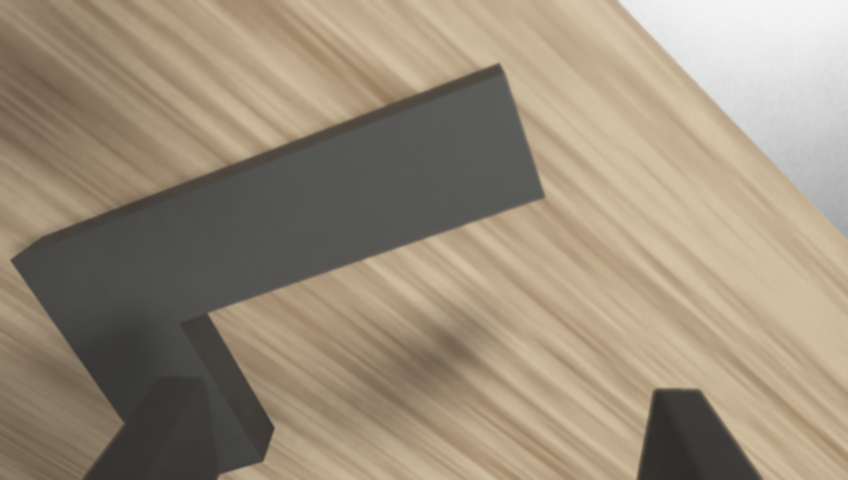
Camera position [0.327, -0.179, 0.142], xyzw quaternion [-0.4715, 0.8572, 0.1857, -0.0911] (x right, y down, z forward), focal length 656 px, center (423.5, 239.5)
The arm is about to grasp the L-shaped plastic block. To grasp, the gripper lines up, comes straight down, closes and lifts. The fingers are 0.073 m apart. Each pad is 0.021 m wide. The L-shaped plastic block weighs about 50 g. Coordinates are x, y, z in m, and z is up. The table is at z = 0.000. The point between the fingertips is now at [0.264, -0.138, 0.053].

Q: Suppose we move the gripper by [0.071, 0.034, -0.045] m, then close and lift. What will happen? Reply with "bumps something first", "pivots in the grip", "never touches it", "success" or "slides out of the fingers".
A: bumps something first

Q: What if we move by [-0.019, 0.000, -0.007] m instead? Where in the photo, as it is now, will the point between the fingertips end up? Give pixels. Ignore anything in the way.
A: [481, 478]

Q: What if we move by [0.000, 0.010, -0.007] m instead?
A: [383, 432]
